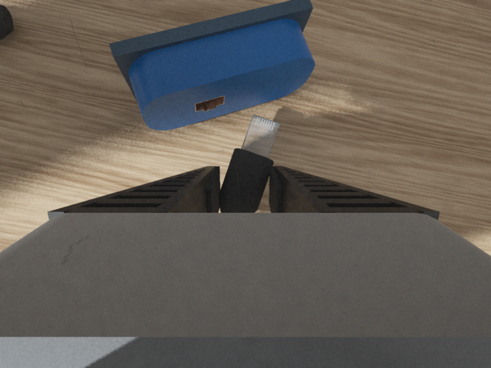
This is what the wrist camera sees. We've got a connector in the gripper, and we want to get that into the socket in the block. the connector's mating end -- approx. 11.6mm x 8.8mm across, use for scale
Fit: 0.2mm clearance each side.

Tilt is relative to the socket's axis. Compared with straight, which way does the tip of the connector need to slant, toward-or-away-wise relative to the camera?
Away from the camera
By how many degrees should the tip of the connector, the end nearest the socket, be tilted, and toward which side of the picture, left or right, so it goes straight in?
39° to the left
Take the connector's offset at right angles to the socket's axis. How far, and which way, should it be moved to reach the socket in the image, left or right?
19.4 mm left
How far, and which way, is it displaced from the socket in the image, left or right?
19.4 mm right
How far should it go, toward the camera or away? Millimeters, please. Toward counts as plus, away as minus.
+4.4 mm
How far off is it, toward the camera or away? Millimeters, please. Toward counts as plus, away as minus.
-4.4 mm
